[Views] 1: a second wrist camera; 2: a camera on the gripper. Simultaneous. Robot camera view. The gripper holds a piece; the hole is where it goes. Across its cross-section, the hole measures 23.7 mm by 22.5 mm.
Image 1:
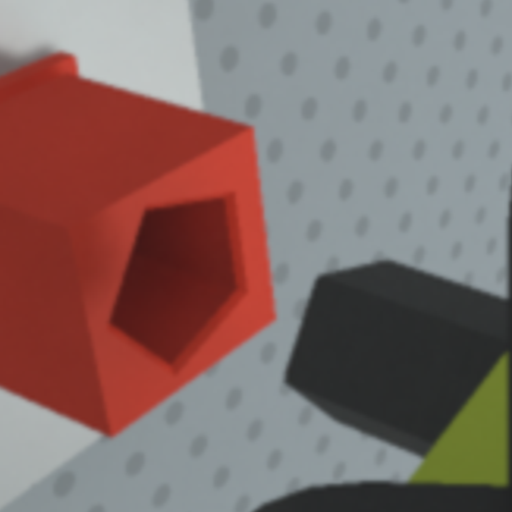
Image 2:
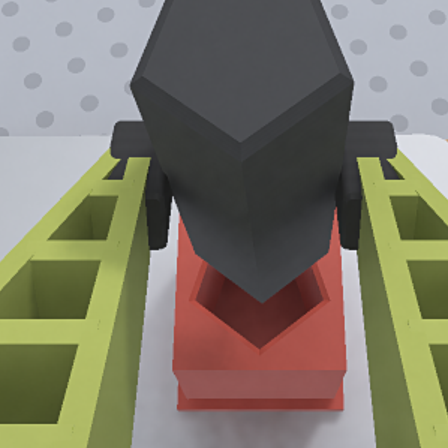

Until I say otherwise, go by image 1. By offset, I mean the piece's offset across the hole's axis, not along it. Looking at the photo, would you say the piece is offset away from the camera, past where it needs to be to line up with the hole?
Yes
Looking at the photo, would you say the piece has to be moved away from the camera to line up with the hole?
No
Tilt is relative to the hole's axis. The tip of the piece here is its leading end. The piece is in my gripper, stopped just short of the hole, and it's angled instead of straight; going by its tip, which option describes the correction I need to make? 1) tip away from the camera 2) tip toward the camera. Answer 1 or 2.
2
